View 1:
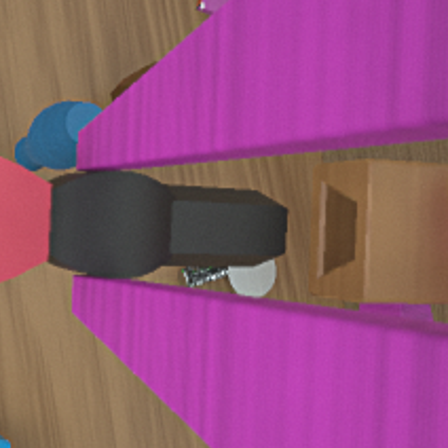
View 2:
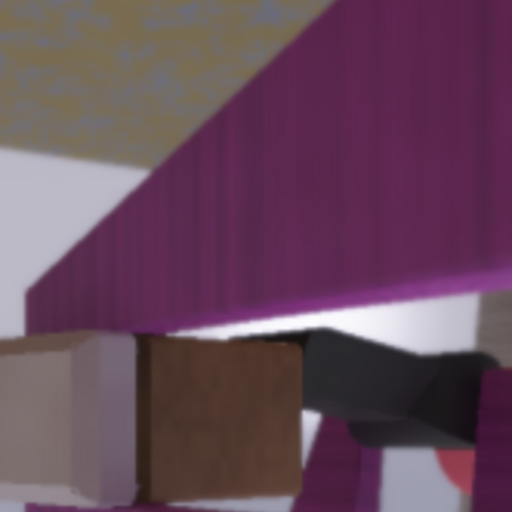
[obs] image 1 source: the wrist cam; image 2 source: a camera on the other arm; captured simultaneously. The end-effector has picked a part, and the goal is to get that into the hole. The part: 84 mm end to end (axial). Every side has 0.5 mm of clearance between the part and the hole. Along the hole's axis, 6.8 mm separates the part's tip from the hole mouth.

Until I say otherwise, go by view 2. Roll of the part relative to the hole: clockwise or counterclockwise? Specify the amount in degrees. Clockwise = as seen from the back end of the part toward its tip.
clockwise, 1.5 degrees

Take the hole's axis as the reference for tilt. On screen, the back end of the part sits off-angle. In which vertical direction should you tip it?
Up
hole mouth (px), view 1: (337, 230)
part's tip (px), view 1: (273, 230)
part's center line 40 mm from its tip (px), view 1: (28, 220)
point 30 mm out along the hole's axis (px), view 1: (147, 223)
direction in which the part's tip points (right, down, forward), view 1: [0.91, 0.03, 0.41]
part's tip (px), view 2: (267, 361)
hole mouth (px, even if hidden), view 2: (220, 420)
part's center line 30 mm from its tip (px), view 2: (431, 403)
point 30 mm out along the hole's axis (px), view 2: (397, 422)
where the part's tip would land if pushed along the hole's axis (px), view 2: (222, 358)
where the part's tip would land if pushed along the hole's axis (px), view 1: (312, 231)
